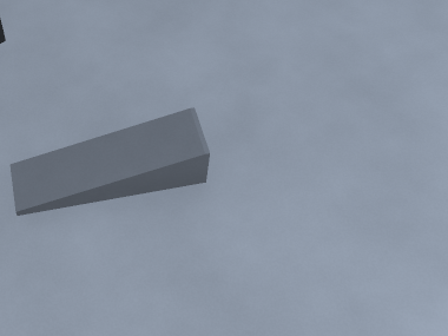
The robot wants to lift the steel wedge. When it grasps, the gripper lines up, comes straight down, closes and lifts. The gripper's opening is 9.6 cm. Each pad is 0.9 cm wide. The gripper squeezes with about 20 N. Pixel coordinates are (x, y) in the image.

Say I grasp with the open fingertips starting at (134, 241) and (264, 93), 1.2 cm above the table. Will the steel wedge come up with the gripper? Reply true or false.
false
